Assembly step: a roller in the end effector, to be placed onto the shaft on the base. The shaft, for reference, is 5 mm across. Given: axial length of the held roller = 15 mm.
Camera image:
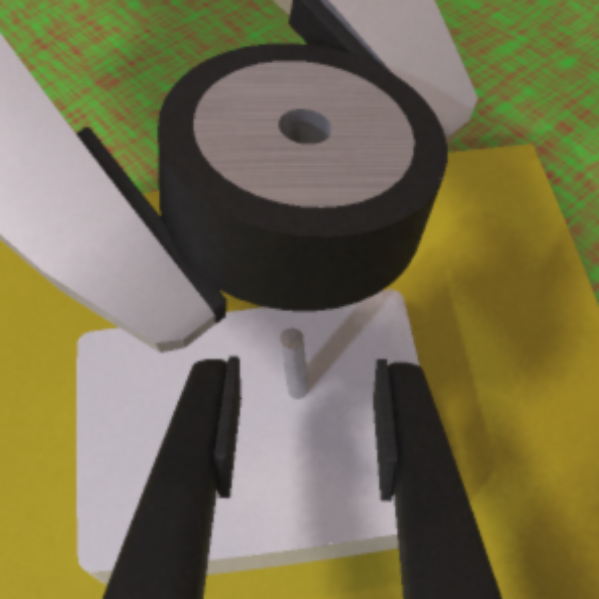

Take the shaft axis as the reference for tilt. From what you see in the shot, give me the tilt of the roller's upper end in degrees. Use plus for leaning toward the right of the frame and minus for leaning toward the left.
10°
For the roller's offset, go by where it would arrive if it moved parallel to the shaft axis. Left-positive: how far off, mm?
-3 mm
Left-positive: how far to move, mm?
3 mm
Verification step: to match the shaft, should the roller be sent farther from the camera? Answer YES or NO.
YES
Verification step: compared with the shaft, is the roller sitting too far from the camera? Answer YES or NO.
NO
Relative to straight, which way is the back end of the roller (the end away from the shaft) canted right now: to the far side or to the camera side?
Far side
